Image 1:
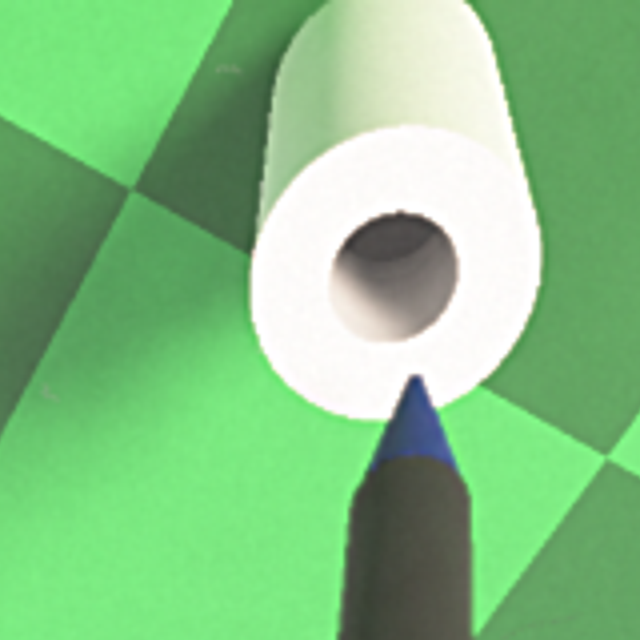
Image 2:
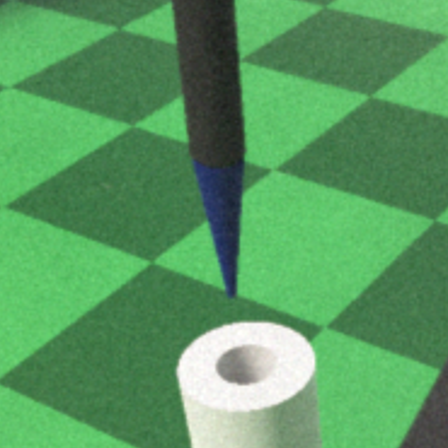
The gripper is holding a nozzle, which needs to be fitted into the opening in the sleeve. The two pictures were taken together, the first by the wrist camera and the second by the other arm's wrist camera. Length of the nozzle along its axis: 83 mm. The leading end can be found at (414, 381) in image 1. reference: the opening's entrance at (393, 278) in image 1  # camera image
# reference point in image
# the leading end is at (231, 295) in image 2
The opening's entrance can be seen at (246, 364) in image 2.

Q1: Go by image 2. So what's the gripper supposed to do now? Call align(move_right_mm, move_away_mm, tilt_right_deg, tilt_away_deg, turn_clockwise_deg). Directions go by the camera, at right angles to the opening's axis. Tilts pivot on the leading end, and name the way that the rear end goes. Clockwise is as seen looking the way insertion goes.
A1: align(0.6, -4.0, -2, -1, 0)
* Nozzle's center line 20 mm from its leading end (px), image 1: (409, 511)
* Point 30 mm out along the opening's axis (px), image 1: (402, 442)
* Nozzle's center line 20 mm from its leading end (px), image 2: (218, 152)
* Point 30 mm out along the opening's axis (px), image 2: (217, 158)
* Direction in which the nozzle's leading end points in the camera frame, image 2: [-0.03, 0.76, 0.65]
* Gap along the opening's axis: 8 mm
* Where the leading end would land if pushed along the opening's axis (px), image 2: (239, 345)
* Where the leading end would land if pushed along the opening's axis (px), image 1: (411, 339)
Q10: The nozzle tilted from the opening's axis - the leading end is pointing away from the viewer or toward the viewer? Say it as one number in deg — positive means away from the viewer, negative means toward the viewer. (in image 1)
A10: -1.4
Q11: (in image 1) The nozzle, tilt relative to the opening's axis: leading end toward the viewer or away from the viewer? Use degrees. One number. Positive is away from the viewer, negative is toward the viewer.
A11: -1.4
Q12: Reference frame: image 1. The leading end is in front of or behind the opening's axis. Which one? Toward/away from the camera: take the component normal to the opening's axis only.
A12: Behind
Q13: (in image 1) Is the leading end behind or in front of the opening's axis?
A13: Behind
